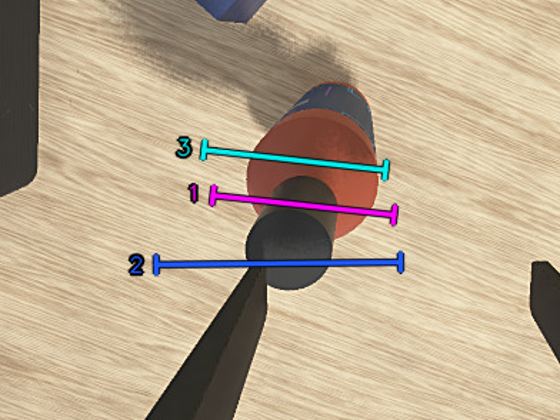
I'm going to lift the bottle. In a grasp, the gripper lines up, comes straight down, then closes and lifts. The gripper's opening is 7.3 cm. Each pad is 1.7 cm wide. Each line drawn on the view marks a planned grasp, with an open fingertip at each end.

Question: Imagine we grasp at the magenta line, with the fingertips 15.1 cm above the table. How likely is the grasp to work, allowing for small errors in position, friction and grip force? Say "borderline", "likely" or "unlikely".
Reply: likely
